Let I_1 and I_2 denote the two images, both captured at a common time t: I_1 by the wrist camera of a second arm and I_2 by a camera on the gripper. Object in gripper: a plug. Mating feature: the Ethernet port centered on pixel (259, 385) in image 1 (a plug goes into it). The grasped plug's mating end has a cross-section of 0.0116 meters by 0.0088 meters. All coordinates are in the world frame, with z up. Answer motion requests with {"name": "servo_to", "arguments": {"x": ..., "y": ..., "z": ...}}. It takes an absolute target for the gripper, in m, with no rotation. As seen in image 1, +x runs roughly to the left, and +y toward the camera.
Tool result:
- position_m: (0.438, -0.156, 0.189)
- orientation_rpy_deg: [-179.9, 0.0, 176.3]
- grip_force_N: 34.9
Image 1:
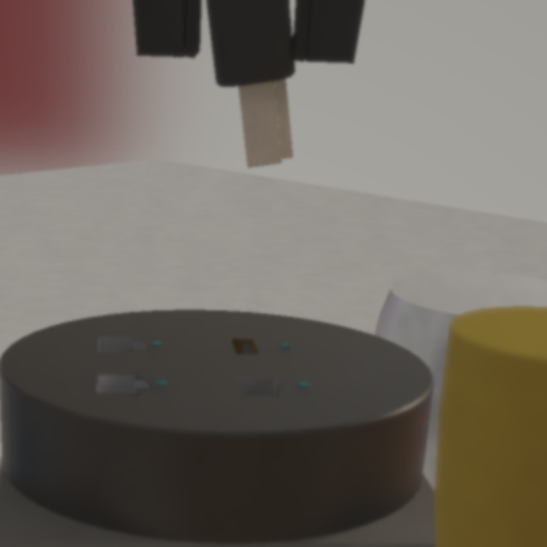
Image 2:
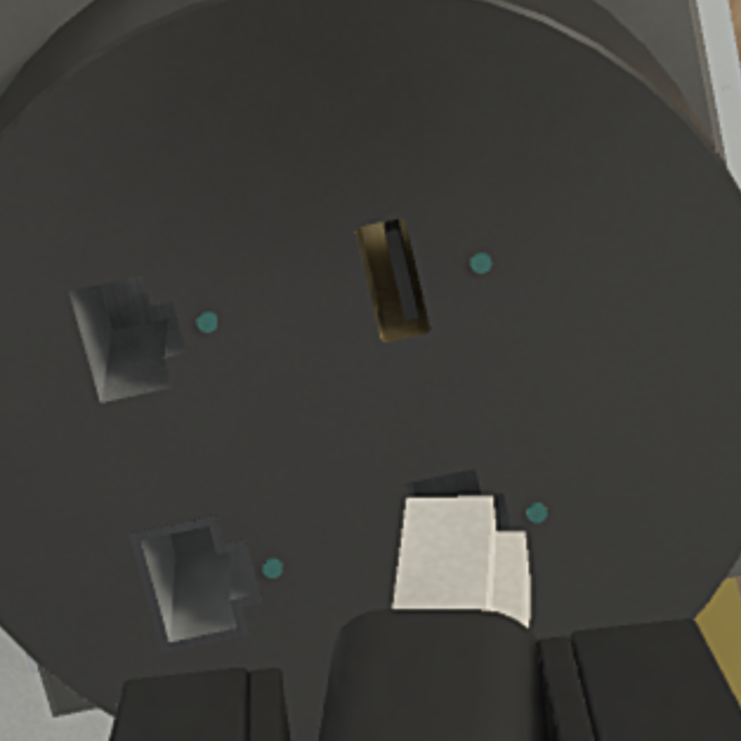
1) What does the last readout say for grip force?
34.9 N
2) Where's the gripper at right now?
(0.438, -0.156, 0.189)
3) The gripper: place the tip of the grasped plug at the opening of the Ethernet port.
{"name": "servo_to", "arguments": {"x": 0.438, "y": -0.133, "z": 0.151}}
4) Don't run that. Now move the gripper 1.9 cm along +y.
{"name": "servo_to", "arguments": {"x": 0.438, "y": -0.137, "z": 0.189}}
